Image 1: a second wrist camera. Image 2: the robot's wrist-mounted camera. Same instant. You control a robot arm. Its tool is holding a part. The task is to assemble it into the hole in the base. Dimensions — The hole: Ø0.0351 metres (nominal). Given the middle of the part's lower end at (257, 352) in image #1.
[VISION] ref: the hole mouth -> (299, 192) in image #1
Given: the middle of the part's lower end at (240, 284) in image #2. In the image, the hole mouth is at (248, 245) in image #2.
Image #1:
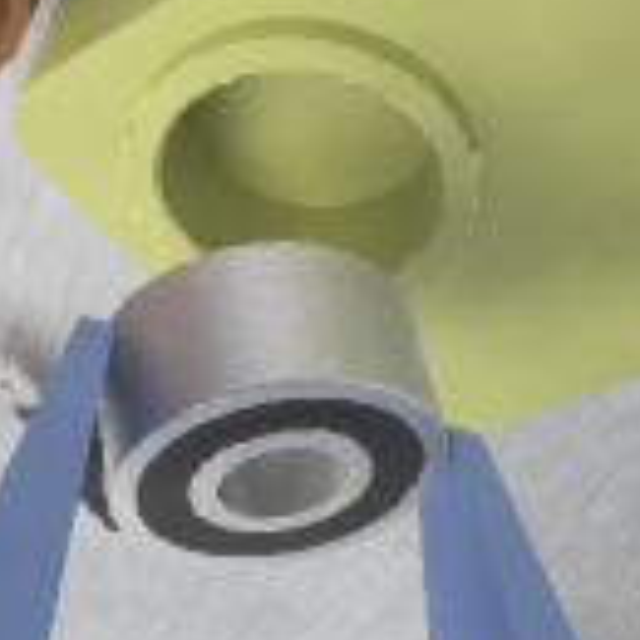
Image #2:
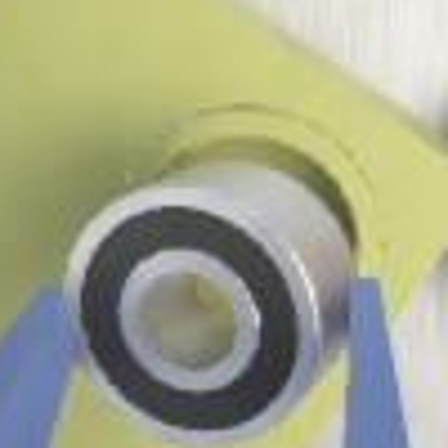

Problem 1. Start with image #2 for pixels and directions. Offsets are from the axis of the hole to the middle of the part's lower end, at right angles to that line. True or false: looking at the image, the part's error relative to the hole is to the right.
True
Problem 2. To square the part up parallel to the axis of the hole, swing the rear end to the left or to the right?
Right
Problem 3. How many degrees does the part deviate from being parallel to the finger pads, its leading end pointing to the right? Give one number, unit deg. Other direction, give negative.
15
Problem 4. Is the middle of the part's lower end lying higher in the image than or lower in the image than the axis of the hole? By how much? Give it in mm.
Higher, 1 mm
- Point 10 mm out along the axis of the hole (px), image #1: (291, 248)
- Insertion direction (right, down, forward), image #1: [0.08, -0.75, 0.65]
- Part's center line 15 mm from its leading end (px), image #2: (194, 316)
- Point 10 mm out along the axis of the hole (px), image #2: (240, 260)
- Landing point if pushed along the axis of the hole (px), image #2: (260, 242)
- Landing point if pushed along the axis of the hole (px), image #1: (282, 190)
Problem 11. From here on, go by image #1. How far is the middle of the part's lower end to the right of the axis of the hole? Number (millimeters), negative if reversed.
-2
